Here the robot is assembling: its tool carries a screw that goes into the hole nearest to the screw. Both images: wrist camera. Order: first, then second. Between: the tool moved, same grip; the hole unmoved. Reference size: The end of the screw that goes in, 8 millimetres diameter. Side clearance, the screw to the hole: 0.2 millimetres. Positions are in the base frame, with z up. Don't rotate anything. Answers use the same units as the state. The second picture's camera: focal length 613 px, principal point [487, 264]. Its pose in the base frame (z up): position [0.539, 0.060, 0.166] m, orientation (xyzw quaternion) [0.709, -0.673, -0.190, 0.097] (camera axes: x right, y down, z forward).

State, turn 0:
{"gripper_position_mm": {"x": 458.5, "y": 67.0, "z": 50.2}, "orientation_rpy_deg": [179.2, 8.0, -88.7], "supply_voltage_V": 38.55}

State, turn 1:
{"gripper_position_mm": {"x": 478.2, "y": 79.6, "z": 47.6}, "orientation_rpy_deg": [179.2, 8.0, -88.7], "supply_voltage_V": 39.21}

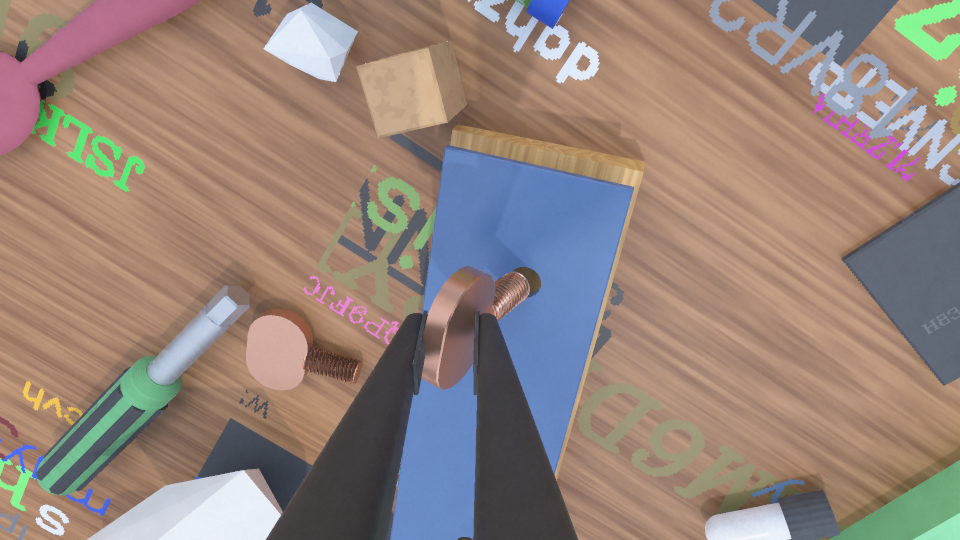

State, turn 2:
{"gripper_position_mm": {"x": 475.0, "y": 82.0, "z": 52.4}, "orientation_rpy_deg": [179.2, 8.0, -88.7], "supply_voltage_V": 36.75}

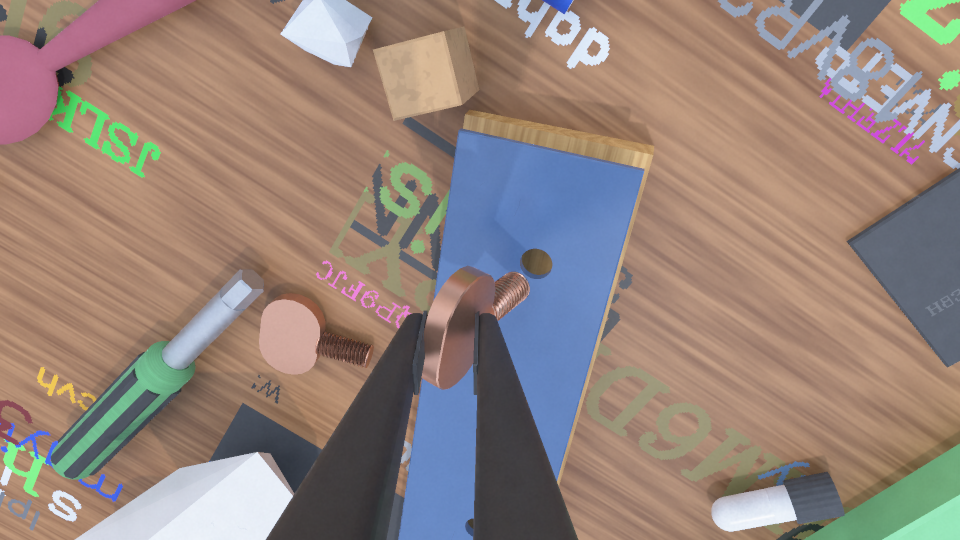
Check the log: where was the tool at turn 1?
{"x": 478.2, "y": 79.6, "z": 47.6}
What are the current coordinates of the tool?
{"x": 475.0, "y": 82.0, "z": 52.4}
